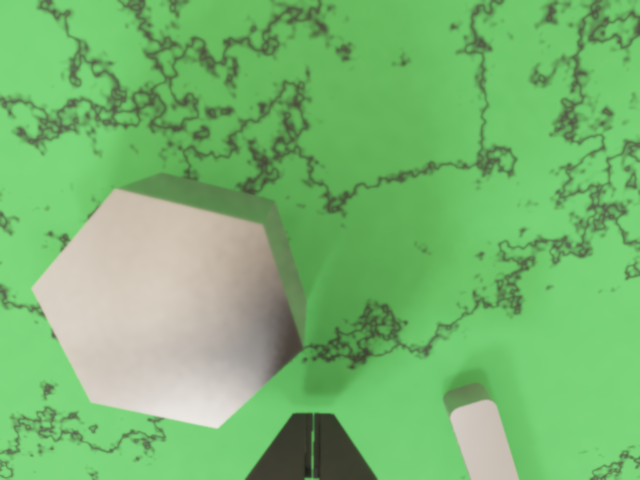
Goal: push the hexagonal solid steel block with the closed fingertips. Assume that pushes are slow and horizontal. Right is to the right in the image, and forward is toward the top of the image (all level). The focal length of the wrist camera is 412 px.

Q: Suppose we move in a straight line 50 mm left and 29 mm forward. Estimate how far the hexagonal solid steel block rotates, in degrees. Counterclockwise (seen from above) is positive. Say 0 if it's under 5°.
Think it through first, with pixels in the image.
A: The push goes from (313, 417) to (132, 331).
In the image, it goes mostly left.
The center of mass is at (188, 295). Projected to the push's height, it's at (198, 282).
The push's line passes below the center of mass.
Pushing left, below the center of mass, turns it clockwise.
Answer: -44
